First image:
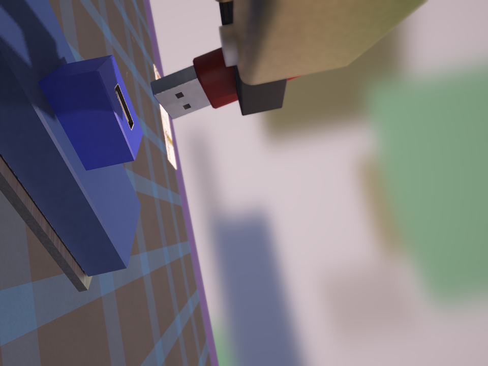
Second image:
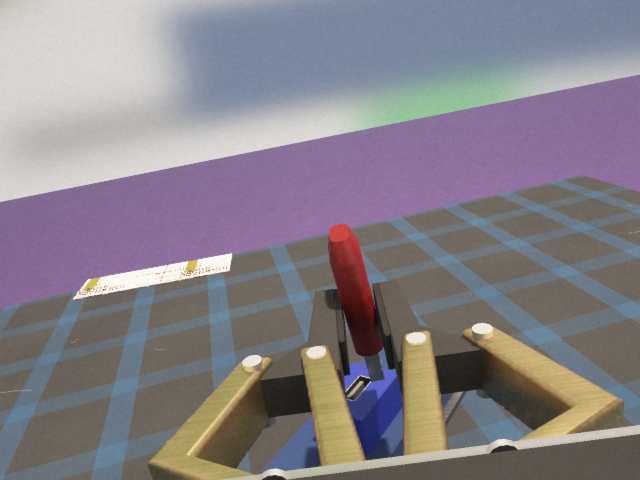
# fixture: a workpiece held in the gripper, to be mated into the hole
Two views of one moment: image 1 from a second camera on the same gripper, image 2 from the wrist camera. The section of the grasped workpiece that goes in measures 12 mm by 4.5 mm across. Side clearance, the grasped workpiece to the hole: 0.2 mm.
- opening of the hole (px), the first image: (124, 107)
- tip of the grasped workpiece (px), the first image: (161, 102)
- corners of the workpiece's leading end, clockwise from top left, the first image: (149, 81), (169, 107), (172, 120), (153, 95)
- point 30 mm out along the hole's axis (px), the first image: (223, 87)
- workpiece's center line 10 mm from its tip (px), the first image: (196, 88)
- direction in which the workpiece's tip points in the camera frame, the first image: [-0.94, 0.34, 0.07]
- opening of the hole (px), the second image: (357, 388)
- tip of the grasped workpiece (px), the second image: (375, 367)
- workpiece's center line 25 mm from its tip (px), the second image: (359, 307)
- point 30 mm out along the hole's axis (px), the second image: (345, 312)
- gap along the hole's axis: 12.8 mm
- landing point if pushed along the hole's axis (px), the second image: (380, 400)
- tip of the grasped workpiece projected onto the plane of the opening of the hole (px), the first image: (114, 111)
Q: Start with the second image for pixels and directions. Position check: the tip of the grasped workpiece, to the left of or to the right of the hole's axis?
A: right
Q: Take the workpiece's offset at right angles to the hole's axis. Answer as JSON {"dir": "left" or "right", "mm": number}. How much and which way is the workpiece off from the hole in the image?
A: {"dir": "right", "mm": 7.0}
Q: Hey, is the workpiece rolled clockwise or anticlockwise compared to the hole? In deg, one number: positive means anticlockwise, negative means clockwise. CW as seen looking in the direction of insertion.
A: 35
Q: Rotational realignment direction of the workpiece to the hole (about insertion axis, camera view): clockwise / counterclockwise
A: clockwise
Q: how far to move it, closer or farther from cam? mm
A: farther, 8.0 mm
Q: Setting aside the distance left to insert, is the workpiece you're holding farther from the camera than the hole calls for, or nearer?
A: Nearer
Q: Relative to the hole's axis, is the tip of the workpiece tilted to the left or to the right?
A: right
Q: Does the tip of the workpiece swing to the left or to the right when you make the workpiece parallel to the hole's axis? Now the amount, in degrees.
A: left, 5°
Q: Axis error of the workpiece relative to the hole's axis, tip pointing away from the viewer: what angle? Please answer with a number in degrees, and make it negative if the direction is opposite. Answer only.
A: 8
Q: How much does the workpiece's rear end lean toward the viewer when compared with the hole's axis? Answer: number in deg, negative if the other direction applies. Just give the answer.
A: 8
